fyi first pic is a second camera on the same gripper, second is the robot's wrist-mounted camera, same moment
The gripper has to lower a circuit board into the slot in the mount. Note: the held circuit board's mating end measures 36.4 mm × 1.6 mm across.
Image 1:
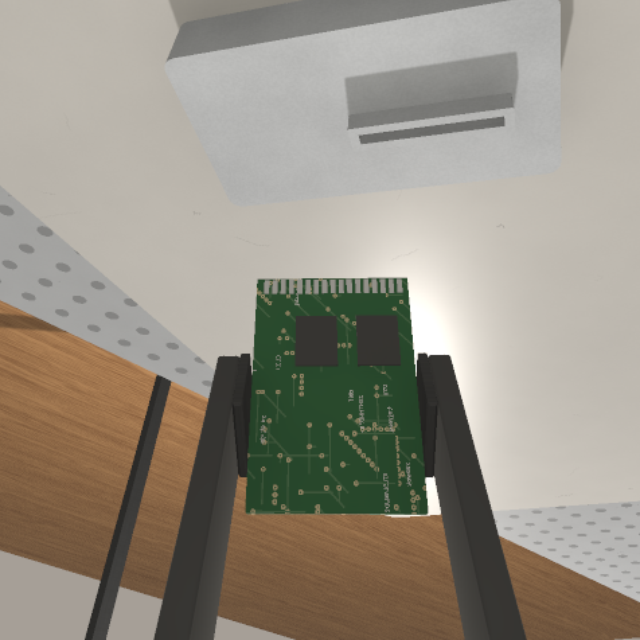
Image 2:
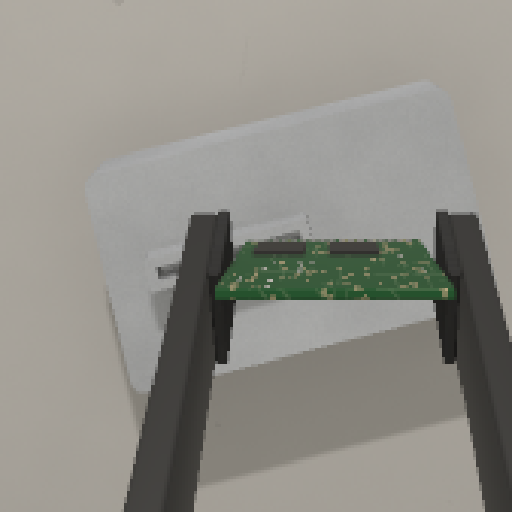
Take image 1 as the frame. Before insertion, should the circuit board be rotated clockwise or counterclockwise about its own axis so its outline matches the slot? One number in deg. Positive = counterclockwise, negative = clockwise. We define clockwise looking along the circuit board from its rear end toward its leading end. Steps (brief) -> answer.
Across its leading end, its midline runs from (257, 280) to (406, 278)
Matched to the slot, that would run from (261, 287) to (406, 271)
So it's rolled about 13° clockwise
=> 13
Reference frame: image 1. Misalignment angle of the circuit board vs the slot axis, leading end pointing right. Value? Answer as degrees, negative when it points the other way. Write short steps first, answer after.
Leading end at (331, 279)
50 mm back along its center line: (336, 509)
If it were straight, that would be at (314, 497)
The difference has a component of 18.6 px right
At about 5.13 px/mm, that's 18.6 / 5.13 = 3.6 mm
Its rear end leans asin(3.6 / 50) = 4° that way, so its leading end points left
=> -4
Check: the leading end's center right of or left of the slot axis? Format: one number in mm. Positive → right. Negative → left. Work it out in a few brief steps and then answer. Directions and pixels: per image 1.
Leading end at (331, 279), slot at (430, 130)
Gap along the axis ≈ 38.6 mm
Pushed straight in, it lands at (340, 167)
Its miss has a component of 88.9 px left
Scale that way ≈ 3.65 px/mm
Offset = 88.9 / 3.65 = 24.4 mm
=> -24.4
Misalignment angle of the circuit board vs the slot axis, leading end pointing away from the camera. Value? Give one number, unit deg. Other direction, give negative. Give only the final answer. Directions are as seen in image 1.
-10
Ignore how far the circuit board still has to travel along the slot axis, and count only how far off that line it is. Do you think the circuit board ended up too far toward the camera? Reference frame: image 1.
No
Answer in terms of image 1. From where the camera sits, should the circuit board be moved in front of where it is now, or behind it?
in front
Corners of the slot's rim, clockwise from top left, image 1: (358, 135), (504, 116), (505, 126), (360, 144)
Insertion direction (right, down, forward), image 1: [0.10, -0.70, 0.71]
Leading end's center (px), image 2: (333, 243)
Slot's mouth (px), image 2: (229, 255)
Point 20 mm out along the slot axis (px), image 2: (225, 285)
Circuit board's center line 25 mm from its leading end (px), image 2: (333, 264)
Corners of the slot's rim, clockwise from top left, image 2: (155, 267), (299, 230), (302, 243), (158, 280)
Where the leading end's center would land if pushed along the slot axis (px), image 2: (320, 194)
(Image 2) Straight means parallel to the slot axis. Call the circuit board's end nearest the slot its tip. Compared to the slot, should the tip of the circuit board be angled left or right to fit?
Left.
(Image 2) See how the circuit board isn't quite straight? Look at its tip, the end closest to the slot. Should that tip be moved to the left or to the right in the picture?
Left
